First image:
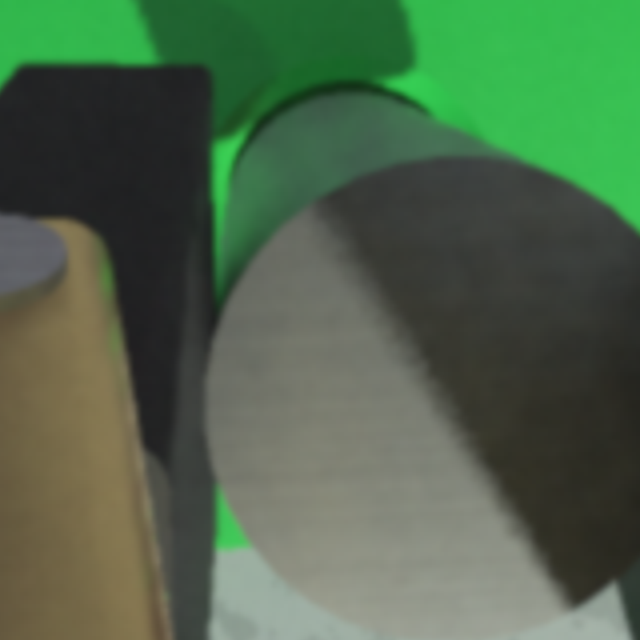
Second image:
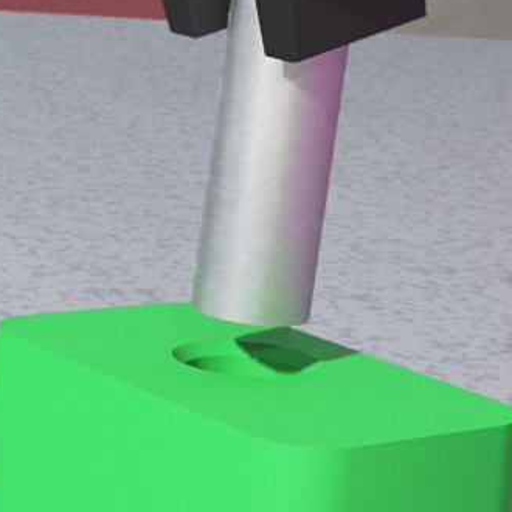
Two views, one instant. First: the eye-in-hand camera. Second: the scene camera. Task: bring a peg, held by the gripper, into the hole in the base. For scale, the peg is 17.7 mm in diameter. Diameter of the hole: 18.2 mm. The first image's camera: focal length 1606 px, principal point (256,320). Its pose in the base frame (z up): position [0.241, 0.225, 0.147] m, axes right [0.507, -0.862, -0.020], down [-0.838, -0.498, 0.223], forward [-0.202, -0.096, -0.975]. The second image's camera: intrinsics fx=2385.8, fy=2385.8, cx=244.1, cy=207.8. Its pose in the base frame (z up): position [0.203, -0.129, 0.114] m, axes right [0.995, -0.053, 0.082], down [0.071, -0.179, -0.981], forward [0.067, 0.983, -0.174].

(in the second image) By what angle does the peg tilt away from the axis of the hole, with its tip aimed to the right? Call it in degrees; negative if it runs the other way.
-3.1

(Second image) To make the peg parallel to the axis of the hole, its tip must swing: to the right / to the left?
right

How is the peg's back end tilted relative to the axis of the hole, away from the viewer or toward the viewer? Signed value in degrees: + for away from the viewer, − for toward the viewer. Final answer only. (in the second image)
0.2
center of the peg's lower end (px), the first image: (352,223)
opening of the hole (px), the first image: (348,207)
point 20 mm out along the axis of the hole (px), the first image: (360,258)
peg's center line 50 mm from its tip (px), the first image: (440,380)
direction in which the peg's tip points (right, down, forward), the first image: [-0.01, -0.18, 0.98]
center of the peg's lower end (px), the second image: (249,311)
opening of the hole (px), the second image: (245,358)
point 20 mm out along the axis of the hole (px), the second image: (256,225)
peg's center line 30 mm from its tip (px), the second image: (277,110)
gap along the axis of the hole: 7.1 mm
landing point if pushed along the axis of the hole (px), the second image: (245,358)
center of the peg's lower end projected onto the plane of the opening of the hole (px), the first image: (348,207)
